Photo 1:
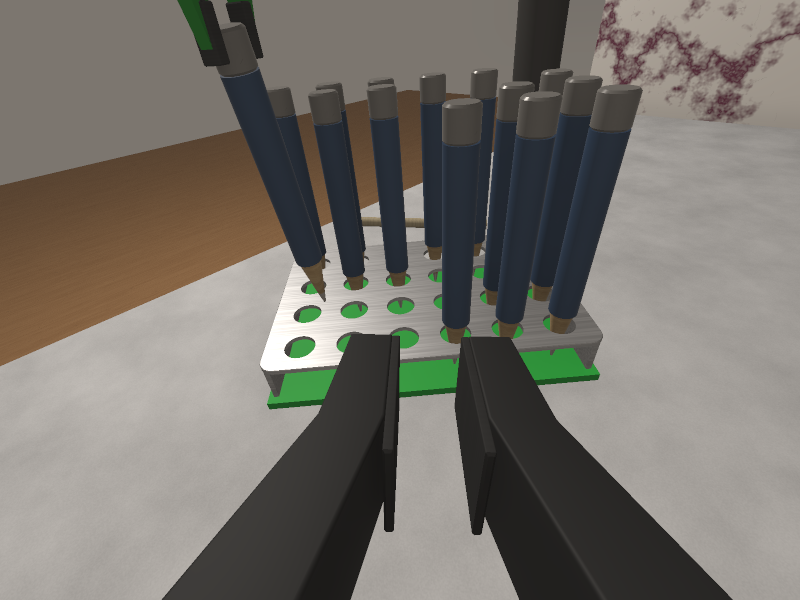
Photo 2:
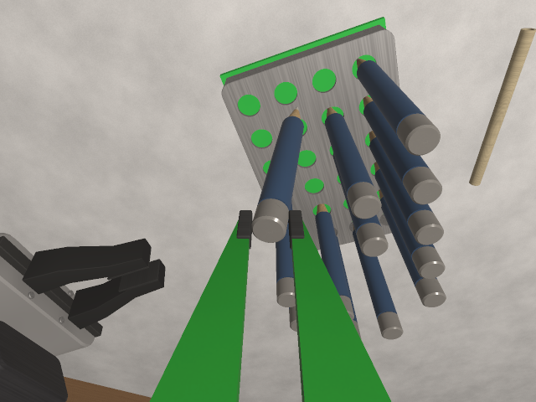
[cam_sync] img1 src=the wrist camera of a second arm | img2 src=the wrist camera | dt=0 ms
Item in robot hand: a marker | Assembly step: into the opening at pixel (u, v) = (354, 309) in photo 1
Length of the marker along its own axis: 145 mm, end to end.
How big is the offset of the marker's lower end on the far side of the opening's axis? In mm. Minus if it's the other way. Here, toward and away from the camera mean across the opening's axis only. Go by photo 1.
9
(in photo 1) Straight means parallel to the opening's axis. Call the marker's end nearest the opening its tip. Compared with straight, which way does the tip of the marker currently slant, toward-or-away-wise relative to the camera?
Away from the camera
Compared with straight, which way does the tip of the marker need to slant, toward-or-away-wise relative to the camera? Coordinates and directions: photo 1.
Toward the camera
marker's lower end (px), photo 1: [324, 300]
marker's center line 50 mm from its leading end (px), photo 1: [301, 238]
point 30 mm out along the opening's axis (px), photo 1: [346, 270]
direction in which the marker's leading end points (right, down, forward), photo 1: [0.11, 0.69, 0.71]
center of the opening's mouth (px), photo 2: [296, 128]
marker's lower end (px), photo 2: [297, 107]
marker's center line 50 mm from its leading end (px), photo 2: [290, 135]
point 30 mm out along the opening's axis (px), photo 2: [298, 145]
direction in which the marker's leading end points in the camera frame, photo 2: [0.15, -0.59, 0.79]
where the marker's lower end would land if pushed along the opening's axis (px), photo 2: [296, 105]
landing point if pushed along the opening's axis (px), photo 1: [326, 306]
